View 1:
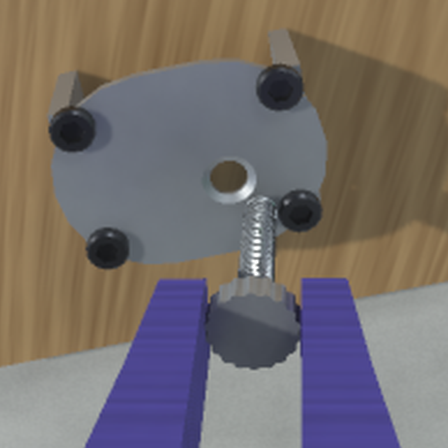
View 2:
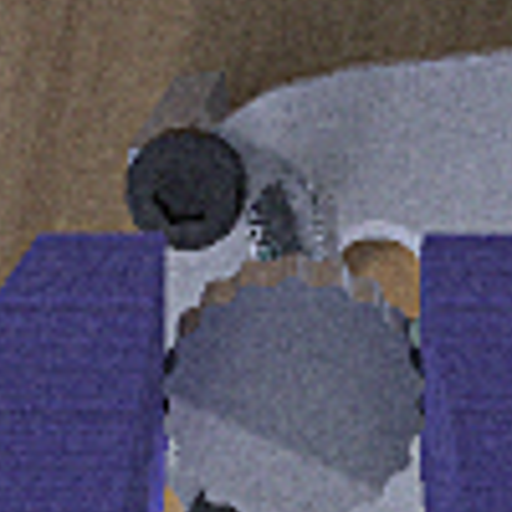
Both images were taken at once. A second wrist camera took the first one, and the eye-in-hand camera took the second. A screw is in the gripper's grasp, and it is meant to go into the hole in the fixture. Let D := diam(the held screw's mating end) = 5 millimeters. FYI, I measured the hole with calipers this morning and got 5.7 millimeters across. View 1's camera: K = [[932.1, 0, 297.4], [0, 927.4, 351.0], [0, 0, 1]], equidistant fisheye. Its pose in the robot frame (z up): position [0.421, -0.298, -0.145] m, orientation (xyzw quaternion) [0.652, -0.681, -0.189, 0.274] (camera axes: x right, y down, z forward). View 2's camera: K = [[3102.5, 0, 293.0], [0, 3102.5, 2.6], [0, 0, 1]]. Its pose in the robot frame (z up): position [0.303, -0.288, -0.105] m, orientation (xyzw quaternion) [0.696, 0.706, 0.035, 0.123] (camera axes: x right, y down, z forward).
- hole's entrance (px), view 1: (229, 180)
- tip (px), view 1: (260, 210)
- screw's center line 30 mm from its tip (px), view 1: (252, 332)
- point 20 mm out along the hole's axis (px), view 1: (239, 250)
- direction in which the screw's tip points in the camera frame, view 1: [0.00, -0.63, 0.78]
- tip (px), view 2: (293, 217)
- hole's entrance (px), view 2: (376, 290)
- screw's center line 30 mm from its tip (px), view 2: (293, 403)
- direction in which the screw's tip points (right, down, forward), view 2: [0.00, -0.21, 0.98]
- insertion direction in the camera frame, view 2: [0.13, -0.22, 0.97]
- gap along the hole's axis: 1.7 mm
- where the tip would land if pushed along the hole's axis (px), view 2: (297, 208)
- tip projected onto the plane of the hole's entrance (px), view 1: (259, 204)
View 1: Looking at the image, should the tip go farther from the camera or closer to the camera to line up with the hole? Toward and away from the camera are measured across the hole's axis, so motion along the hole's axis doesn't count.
closer
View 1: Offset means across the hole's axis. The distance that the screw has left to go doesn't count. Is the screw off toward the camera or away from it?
away
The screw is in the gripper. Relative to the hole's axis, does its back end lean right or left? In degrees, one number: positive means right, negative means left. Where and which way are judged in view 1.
-7
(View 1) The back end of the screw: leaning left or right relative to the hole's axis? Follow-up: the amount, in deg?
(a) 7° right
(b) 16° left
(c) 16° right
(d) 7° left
d
